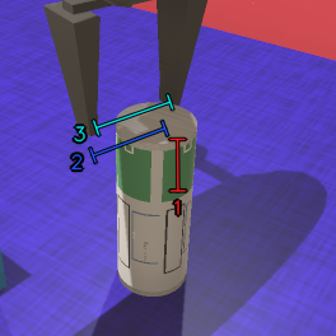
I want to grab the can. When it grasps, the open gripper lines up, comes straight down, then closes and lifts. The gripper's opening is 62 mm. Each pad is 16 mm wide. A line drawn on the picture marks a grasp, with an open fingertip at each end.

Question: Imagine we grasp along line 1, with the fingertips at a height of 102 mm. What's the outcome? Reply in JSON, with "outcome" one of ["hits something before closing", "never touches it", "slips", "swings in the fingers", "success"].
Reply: {"outcome": "success"}
